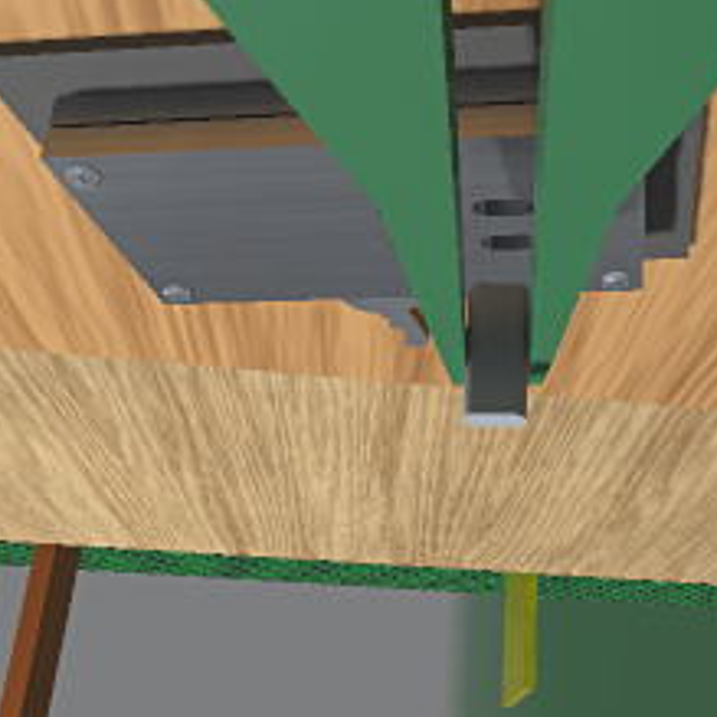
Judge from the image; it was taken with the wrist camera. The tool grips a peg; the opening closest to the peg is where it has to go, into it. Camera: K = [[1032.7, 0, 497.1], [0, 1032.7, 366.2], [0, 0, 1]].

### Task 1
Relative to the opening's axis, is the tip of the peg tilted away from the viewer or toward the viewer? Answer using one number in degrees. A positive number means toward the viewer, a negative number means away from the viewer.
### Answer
-3
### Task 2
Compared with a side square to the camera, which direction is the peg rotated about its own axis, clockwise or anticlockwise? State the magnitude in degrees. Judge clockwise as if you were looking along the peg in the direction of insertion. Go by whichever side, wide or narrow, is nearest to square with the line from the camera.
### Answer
1° anticlockwise
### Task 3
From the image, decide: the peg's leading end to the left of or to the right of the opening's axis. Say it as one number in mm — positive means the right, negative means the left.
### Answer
-0.2
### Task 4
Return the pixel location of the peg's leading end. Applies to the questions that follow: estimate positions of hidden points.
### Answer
[499, 290]
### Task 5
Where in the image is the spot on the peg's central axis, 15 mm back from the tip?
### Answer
[496, 364]
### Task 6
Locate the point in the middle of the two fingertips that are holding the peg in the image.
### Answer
[497, 358]
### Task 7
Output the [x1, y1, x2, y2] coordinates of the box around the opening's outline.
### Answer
[472, 198, 533, 216]
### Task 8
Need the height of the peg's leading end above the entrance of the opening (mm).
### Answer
17.4
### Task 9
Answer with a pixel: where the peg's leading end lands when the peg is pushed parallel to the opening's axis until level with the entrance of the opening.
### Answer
[502, 208]
